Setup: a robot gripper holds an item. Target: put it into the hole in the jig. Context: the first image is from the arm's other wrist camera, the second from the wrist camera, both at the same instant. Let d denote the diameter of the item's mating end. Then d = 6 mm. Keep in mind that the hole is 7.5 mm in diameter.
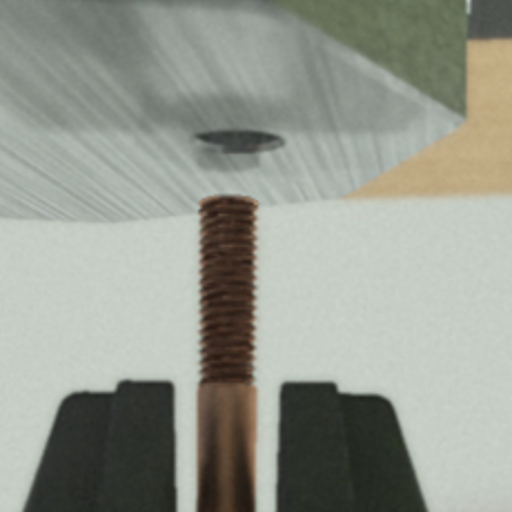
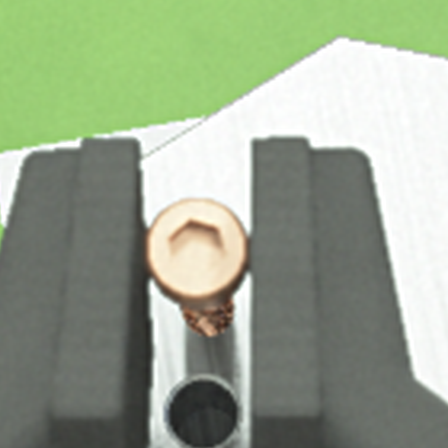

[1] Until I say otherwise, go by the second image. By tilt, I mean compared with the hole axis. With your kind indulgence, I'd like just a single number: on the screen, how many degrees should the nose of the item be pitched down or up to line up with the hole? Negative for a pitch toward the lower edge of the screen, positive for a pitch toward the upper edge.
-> -3°
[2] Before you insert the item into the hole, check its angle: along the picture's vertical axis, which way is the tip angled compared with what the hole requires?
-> Up
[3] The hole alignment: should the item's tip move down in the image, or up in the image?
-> down
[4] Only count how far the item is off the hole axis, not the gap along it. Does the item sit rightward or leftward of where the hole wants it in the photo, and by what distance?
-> Rightward, 0.7 mm
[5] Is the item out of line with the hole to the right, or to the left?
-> right
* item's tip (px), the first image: (228, 201)
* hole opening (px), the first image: (237, 142)
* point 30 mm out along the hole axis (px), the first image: (234, 487)
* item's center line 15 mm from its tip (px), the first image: (227, 357)
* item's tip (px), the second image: (208, 308)
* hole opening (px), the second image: (203, 413)
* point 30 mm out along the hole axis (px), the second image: (191, 364)
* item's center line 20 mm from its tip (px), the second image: (202, 277)
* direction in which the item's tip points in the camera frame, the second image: [0.02, 0.17, 0.99]
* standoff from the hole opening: 3.1 mm
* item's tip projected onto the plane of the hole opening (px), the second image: (209, 314)
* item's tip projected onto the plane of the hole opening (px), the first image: (229, 169)
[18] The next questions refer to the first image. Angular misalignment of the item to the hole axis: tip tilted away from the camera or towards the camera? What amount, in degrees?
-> 3° away
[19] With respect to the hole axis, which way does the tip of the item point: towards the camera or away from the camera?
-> away
